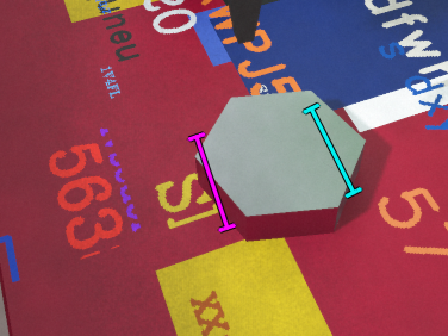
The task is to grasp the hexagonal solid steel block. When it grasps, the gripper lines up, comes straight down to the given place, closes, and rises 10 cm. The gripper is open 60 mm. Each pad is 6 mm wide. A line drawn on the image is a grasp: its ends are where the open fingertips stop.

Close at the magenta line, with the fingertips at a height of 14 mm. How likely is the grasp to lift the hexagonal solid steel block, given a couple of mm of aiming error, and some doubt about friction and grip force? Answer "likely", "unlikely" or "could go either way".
unlikely
